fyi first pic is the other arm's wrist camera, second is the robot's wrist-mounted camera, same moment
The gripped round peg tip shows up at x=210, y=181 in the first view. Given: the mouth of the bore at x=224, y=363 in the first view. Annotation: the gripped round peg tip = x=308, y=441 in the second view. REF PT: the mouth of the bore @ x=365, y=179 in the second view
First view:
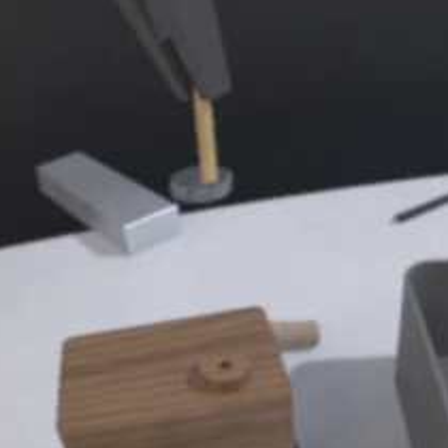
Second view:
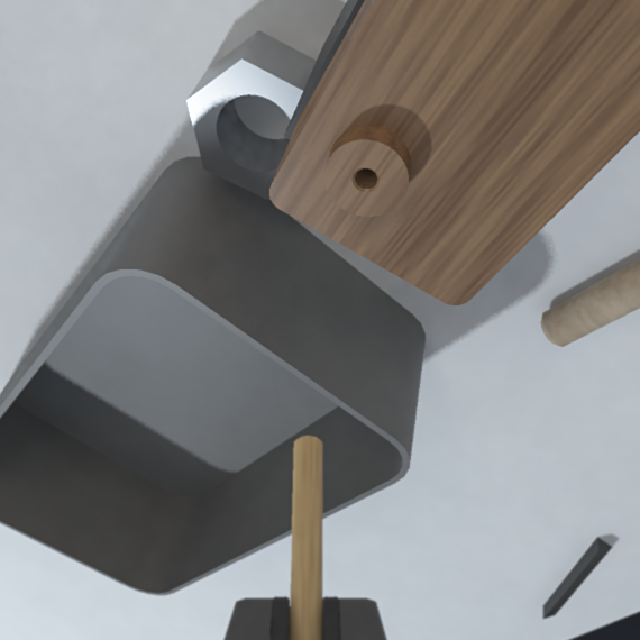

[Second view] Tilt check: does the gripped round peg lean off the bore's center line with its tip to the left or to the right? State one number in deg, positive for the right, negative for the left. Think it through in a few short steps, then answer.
Tip at x=308, y=441
20 mm back along its center line: x=306, y=576
If it were straight, that would be at x=277, y=565
The difference has a component of 31.5 px to the right
At about 7.9 px/mm, that's 31.5 / 7.9 = 4.0 mm
Its tail end leans asin(4.0 / 20) = 12° that way, so its tip points to the left
So: -12
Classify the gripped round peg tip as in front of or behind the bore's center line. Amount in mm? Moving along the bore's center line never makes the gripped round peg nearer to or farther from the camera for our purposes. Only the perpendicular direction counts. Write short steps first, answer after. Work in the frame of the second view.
The second view: tip at x=308, y=441, bore at x=365, y=179
The first view: tip at x=210, y=181, bore at x=224, y=363
Let g be the gap along the axis, d the offset away from the second view's camera, and s the offset to the right in the second view
s ≈ 1.5 mm
In the second view it looks 36.5 mm out along the axis: 0.53 g + 0.85 d - 0.01 s = 36.5
In the first view it looks 50.8 mm out along the axis: 0.76 g + 0.25 d + 0.6 s = 50.8
Solving: g = 64.8 mm, d = 2.5 mm
So: 2.5 mm behind
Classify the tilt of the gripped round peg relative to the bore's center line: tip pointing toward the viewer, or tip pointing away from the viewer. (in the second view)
Toward
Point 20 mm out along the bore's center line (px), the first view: x=218, y=316
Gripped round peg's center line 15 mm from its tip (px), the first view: x=205, y=129
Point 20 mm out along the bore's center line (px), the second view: x=350, y=239
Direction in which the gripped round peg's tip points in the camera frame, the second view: [0.01, -0.83, 0.55]
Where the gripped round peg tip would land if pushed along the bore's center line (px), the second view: x=370, y=193
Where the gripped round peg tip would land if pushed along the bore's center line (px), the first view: x=230, y=358
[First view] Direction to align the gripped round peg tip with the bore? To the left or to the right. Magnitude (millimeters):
2.0 mm left
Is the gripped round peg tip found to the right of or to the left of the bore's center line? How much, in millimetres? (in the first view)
2.0 mm right
